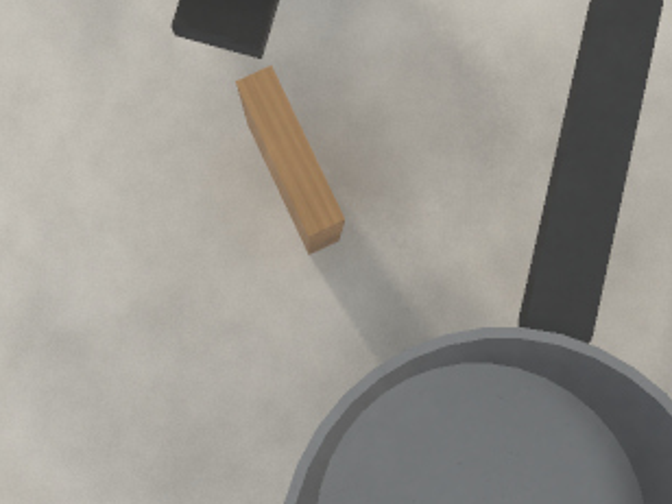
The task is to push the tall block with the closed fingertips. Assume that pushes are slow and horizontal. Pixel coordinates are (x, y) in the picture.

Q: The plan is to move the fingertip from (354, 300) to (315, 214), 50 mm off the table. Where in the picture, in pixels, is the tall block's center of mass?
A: (291, 167)

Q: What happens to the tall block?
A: It slides along with almost no turn.
